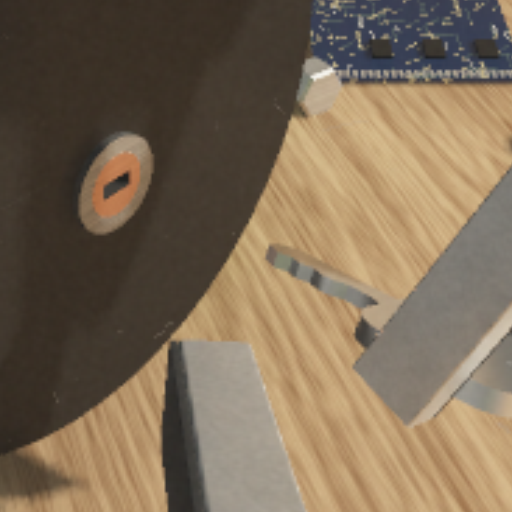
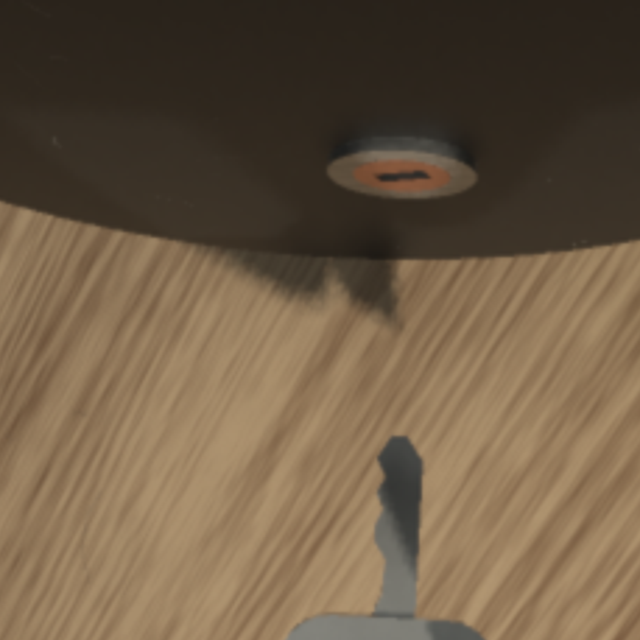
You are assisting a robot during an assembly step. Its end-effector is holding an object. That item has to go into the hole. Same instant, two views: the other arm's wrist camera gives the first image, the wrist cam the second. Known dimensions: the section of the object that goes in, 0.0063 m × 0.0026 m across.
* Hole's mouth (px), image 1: [116, 185]
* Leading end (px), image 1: [270, 250]
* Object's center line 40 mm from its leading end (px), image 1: [487, 362]
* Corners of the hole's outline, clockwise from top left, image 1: [103, 186], [129, 169], [130, 183], [103, 200]
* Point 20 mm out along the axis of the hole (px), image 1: [203, 229]
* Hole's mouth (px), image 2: [402, 176]
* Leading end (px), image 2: [399, 436]
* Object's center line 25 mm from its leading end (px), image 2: [388, 633]
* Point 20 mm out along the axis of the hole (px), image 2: [395, 335]
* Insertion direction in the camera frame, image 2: [0.04, -1.00, -0.04]
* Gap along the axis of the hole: 32.8 mm
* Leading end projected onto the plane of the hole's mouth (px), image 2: [410, 172]
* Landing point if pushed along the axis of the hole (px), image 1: [122, 175]

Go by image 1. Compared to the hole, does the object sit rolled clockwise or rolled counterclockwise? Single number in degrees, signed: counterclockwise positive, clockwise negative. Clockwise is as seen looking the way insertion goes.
-24

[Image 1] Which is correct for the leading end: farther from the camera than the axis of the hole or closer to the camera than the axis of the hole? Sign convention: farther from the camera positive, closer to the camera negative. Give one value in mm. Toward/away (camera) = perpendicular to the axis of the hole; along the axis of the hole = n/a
0.4

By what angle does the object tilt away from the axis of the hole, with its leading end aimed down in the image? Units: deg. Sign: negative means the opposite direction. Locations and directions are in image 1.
0
